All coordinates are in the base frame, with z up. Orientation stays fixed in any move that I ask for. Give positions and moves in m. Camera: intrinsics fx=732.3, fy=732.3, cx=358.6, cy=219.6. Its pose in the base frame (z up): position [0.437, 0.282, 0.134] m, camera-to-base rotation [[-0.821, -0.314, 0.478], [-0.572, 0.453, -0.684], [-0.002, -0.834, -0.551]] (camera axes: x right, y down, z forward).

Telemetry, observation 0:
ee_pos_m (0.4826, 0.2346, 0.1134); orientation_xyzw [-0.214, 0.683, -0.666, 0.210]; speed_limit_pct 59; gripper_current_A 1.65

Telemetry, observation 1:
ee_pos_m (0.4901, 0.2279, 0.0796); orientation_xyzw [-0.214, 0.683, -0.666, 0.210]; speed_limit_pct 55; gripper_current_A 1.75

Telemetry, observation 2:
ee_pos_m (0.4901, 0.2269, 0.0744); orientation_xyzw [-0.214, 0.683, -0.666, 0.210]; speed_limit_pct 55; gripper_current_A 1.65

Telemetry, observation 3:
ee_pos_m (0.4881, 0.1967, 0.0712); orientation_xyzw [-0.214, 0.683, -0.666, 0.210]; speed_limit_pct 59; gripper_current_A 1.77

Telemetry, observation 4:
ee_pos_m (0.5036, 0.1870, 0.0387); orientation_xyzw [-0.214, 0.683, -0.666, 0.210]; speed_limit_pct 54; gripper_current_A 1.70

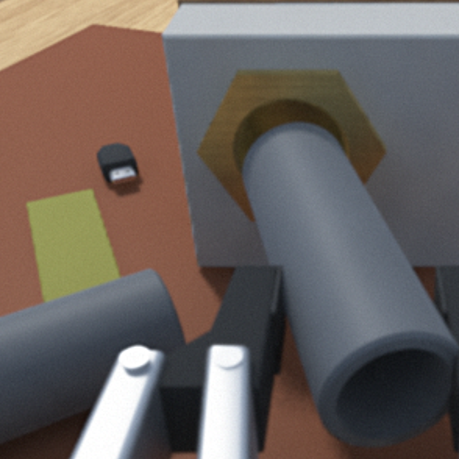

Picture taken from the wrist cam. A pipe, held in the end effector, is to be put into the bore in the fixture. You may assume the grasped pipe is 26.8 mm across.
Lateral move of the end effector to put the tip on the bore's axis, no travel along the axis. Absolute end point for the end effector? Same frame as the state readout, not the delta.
(0.5045, 0.1876, 0.0406)

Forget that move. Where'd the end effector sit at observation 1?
(0.4901, 0.2279, 0.0796)

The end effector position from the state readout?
(0.5036, 0.1870, 0.0387)
